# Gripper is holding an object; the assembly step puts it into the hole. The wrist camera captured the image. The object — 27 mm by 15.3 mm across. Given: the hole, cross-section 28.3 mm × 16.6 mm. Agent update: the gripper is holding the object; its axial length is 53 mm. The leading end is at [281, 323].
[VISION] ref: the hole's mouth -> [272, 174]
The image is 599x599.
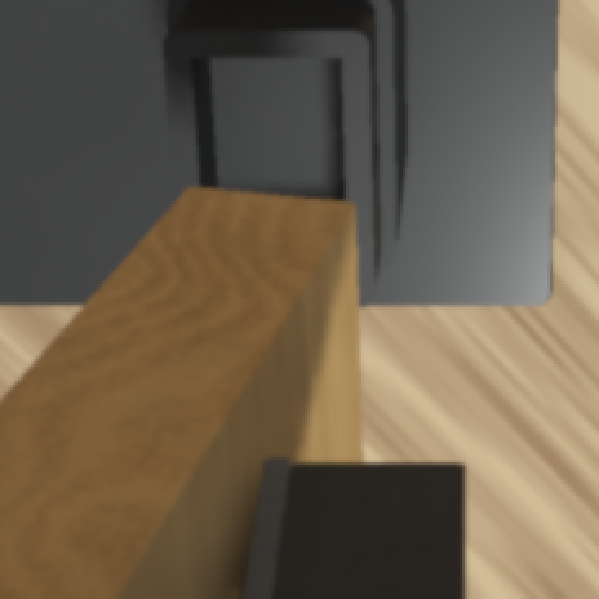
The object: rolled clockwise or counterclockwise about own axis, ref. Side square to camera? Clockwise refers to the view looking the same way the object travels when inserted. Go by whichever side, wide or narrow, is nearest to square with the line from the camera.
Counterclockwise
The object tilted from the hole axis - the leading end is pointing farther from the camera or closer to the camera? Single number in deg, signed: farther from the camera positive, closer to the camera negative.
-3.9
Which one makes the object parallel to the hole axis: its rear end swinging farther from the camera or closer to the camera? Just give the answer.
Closer
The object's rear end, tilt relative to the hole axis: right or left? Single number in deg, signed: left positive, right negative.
10.8
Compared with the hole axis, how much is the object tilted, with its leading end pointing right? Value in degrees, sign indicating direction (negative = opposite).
10.8
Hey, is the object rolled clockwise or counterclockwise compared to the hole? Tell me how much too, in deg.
0.1° counterclockwise
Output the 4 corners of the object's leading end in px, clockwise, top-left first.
[202, 191], [349, 206], [357, 449], [219, 430]
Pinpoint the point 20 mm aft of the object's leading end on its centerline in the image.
[194, 466]
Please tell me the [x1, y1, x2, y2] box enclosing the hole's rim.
[190, 57, 348, 284]
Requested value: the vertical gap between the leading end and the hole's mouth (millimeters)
29.8
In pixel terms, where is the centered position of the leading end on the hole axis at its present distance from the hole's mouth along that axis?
[224, 319]
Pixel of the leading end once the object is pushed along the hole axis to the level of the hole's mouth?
[318, 177]
